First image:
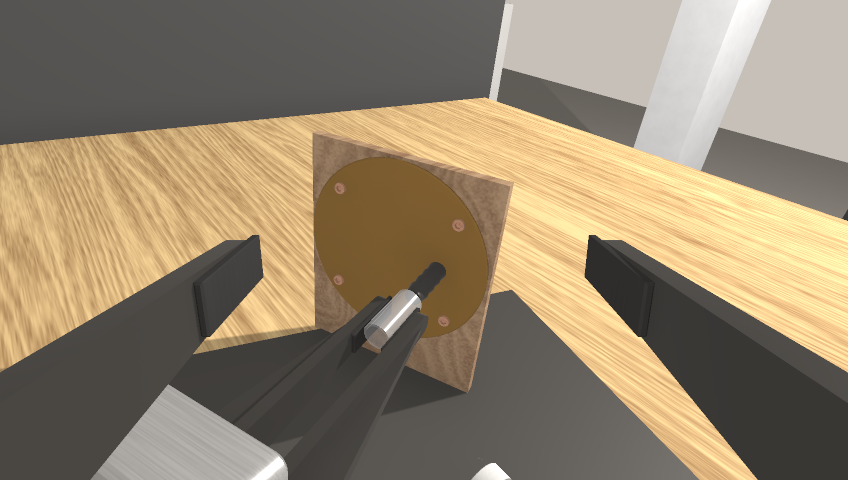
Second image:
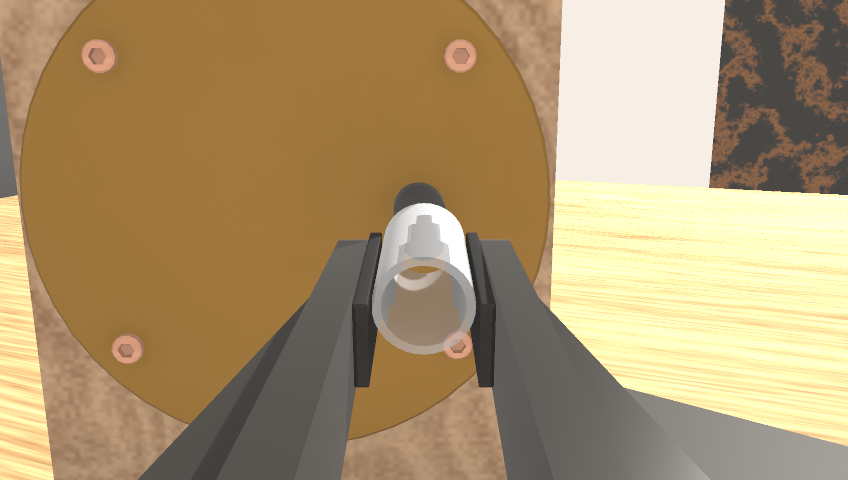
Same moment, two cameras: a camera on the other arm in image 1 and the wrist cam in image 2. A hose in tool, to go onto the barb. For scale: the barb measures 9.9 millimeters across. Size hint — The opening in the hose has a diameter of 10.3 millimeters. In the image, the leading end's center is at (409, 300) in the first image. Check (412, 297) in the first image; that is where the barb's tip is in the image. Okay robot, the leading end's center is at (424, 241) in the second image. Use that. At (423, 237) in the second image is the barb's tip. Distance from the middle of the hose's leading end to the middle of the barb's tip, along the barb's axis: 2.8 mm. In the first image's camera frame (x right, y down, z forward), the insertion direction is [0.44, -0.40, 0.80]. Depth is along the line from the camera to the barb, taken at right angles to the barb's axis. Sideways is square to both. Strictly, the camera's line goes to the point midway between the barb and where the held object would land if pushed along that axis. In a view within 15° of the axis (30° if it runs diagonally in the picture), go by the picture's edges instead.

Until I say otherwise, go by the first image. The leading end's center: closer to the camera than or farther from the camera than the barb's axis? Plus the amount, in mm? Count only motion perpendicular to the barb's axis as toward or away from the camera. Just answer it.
Farther, 0.1 mm
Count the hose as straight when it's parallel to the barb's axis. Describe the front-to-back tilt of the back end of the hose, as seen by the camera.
Leaning away from the camera
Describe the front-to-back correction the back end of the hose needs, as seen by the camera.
Leaning toward the camera
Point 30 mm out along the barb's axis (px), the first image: (378, 334)
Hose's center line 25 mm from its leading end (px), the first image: (379, 333)
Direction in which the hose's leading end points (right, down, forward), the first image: [0.48, -0.45, 0.76]
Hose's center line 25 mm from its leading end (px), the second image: (423, 300)
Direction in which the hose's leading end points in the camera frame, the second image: [0.00, -0.28, 0.96]
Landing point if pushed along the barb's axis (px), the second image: (423, 238)
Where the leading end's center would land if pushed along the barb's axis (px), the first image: (412, 297)
